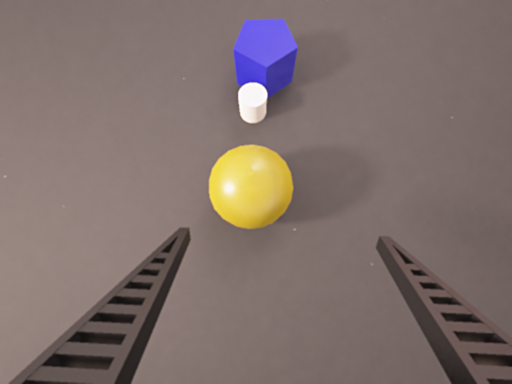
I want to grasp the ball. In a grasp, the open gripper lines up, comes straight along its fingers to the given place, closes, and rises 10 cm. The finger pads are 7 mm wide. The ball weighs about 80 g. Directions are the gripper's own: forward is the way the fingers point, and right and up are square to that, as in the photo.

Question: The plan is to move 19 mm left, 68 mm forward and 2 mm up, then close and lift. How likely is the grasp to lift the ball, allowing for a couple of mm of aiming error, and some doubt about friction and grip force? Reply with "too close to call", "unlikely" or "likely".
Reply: too close to call

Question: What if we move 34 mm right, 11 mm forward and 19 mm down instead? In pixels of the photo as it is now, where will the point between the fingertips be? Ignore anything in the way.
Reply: (344, 255)

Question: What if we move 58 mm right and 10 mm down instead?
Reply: (407, 260)

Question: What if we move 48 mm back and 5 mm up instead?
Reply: (294, 340)

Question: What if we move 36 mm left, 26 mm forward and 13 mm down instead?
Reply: (216, 223)
